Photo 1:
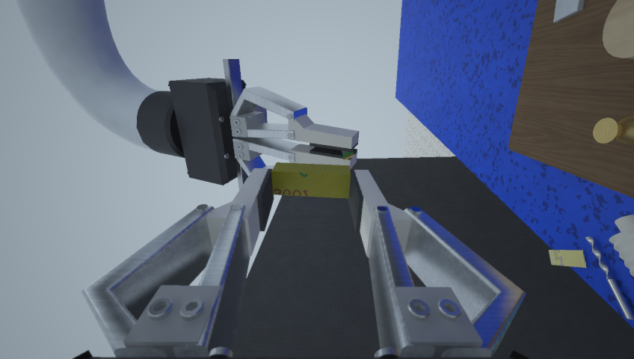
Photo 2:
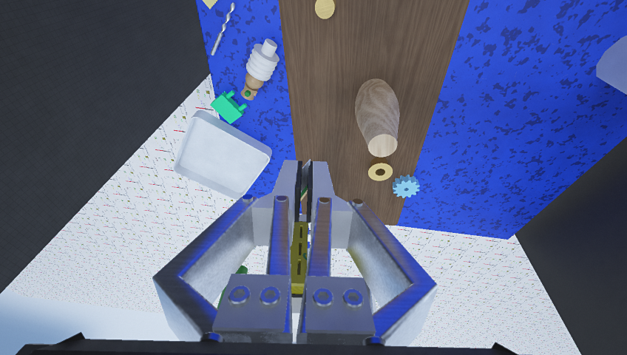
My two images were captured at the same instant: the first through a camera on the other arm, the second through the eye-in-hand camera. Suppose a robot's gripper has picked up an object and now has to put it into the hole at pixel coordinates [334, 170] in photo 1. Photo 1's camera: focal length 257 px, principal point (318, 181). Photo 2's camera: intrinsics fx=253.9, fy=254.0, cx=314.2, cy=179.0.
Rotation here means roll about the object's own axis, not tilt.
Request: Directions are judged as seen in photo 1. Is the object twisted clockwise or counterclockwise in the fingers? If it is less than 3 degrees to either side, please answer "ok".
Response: Counterclockwise
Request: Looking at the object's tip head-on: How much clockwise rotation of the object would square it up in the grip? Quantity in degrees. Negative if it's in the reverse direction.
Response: 28
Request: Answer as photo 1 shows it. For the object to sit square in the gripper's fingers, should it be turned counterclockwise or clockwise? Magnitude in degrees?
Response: Clockwise, 28 degrees
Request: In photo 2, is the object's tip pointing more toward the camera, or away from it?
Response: Away
